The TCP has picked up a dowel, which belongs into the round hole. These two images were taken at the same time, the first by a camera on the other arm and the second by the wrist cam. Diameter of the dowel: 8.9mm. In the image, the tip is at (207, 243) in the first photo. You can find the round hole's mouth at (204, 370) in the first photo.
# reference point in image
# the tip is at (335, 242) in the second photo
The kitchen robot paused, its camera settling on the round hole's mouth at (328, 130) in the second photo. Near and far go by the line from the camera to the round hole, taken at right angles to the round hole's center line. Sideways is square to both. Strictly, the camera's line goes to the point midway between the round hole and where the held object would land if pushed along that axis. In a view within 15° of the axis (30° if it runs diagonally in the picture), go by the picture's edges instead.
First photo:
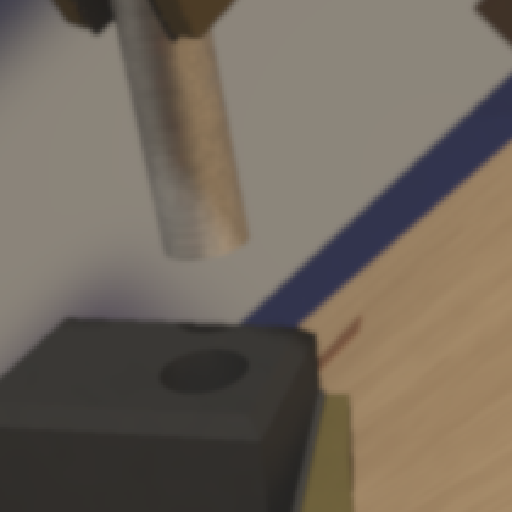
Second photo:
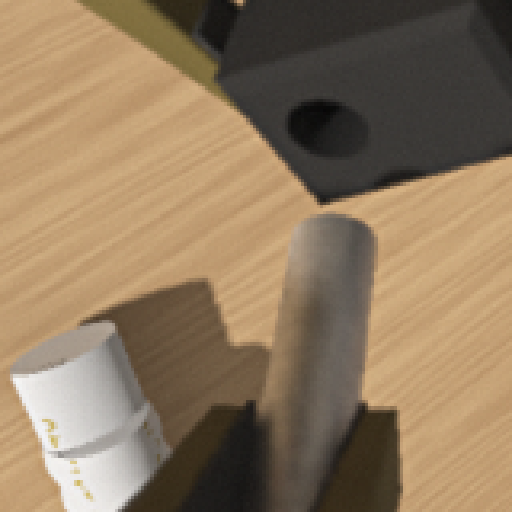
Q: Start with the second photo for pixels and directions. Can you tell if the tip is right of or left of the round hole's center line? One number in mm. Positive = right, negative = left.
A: +3.6
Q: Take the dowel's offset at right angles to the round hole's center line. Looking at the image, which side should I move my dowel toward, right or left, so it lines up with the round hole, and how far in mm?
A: Left, 3.6 mm
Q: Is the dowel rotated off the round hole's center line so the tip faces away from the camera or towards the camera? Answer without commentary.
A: Away
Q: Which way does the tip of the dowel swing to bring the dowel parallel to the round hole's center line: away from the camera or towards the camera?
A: Towards
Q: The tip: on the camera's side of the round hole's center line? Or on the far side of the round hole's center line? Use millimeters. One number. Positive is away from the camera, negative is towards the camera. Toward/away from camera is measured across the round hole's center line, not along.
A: +3.6
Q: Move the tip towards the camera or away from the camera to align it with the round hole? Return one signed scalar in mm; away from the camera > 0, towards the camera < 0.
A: -3.6
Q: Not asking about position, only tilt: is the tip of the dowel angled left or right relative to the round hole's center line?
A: Left
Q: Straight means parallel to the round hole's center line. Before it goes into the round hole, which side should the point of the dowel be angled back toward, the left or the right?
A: It should be angled back toward the right.
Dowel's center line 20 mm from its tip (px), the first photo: (170, 58)
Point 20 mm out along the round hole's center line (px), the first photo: (184, 190)
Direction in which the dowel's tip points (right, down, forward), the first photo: [0.11, 0.95, 0.29]
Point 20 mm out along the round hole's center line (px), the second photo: (289, 272)
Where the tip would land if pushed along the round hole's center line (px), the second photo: (355, 159)
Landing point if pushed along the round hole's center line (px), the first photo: (218, 346)
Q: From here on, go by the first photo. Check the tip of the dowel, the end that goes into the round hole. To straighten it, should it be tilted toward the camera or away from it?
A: Away from it
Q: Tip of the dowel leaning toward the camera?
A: Yes
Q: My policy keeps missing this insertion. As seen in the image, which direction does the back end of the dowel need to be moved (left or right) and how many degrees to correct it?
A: Right, 5 degrees
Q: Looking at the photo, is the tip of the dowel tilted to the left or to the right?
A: To the right.
